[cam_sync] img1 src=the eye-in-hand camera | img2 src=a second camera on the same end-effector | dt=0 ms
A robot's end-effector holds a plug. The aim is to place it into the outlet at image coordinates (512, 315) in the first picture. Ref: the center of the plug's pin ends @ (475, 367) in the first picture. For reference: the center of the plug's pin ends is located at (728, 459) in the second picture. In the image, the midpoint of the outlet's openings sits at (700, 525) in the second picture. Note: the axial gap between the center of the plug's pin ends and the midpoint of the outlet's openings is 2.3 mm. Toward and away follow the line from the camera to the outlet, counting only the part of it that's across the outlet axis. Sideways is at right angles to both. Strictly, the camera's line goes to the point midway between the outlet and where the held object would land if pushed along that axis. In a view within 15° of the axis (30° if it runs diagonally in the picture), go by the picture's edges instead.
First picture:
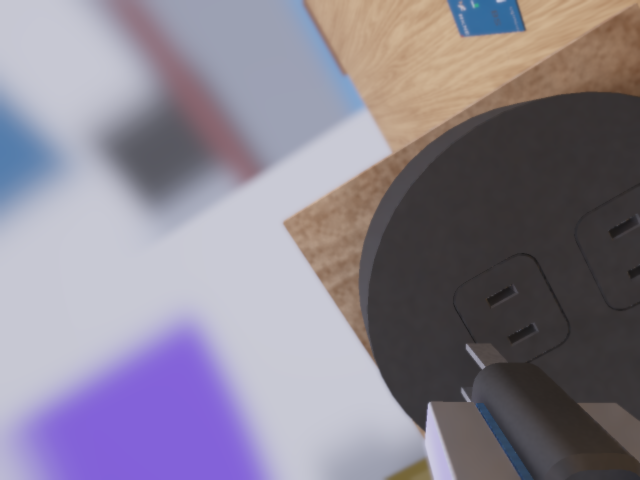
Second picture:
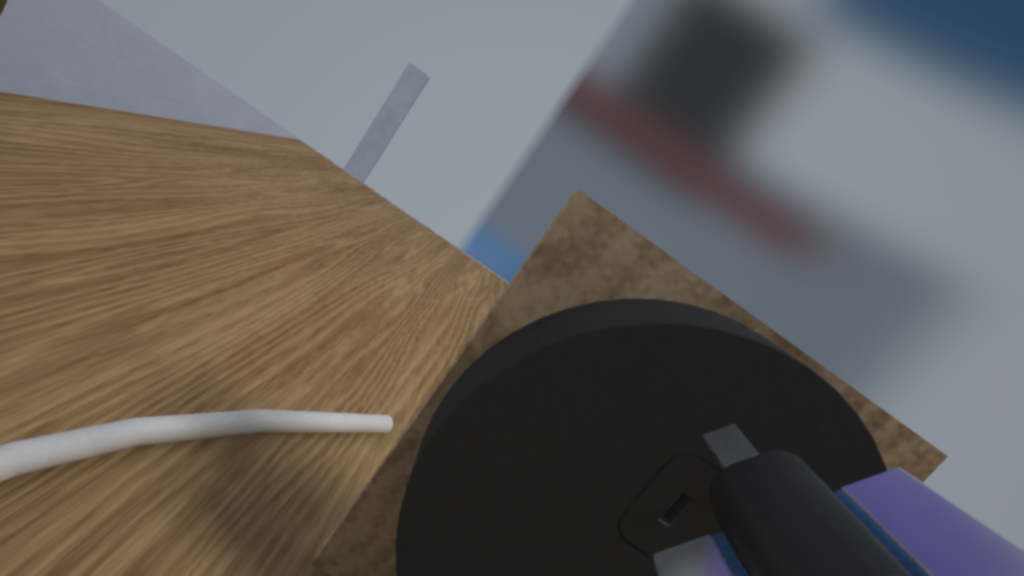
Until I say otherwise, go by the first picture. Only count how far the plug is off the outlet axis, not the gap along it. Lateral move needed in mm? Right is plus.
16.3 mm

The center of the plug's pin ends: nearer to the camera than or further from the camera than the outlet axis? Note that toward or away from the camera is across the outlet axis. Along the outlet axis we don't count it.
further

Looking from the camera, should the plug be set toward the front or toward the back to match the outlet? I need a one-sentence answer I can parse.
It should be set toward the front.

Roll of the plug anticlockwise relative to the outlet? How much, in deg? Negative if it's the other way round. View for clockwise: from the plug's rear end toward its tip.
-32.8

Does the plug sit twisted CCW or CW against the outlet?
It sits twisted 32.8° CW.

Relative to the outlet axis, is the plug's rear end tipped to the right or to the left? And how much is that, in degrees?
0.9 deg right
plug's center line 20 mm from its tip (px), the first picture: (512, 416)
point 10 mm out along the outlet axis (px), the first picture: (532, 332)
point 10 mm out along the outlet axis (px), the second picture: (718, 560)
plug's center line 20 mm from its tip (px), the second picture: (776, 526)
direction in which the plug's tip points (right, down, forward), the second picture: [0.01, -0.23, 0.97]
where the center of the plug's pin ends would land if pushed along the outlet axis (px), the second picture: (724, 453)
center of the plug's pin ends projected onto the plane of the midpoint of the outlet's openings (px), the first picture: (471, 362)
